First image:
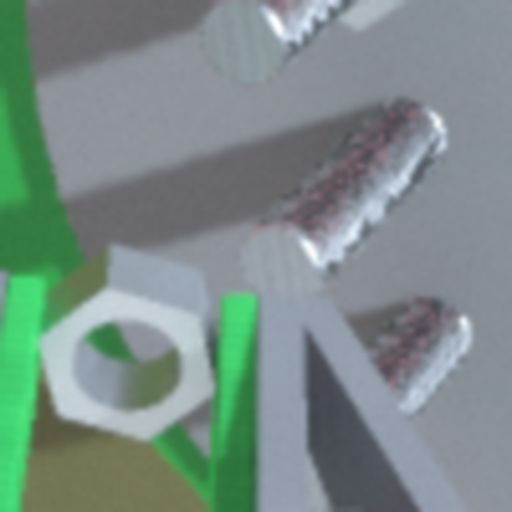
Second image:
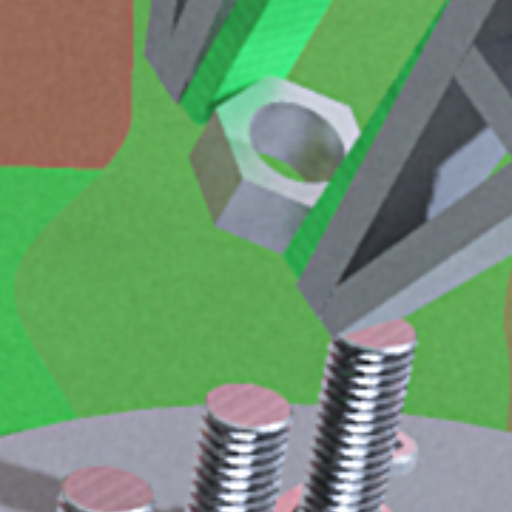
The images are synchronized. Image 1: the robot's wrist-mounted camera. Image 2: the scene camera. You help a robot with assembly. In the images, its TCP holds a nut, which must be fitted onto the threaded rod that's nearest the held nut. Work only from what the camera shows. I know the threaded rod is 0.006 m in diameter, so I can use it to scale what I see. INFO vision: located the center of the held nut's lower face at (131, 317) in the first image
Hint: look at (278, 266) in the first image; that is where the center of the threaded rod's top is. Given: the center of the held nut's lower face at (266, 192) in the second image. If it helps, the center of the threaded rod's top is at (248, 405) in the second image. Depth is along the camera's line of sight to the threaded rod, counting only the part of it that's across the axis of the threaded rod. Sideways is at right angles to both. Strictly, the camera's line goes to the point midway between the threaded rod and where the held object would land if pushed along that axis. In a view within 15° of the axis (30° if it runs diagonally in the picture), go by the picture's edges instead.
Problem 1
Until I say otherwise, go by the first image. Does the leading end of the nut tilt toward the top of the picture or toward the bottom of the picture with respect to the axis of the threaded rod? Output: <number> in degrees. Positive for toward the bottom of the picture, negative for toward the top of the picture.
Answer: -22
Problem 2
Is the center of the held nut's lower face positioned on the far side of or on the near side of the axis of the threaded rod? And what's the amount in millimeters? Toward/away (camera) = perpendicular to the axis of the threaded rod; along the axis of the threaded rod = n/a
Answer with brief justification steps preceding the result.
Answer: The first image: leading end at (131, 317), threaded rod at (278, 266)
The second image: leading end at (266, 192), threaded rod at (248, 405)
Let g be the gap along the axis, d the offset away from the first image's camera, and s the offset downward in the first image
s ≈ -4.2 mm
In the first image it looks 8.4 mm out along the axis: 0.6 g + 0.8 d + 0.02 s = 8.4
In the second image it looks 13.5 mm out along the axis: 0.87 g - 0.1 d - 0.49 s = 13.5
Solving: g = 13.2 mm, d = 0.7 mm
Final answer: Far side, 0.7 mm
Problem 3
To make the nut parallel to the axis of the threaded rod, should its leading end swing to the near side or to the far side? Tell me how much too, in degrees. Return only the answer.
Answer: Near side, 13°
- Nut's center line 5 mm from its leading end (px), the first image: (127, 364)
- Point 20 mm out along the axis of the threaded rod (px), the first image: (132, 414)
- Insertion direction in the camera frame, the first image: [0.47, -0.47, 0.75]
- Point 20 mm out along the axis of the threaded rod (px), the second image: (298, 128)
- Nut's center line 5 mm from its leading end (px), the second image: (296, 143)
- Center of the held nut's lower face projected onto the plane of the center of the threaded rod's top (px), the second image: (234, 371)
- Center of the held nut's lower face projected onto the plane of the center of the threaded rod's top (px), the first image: (228, 224)
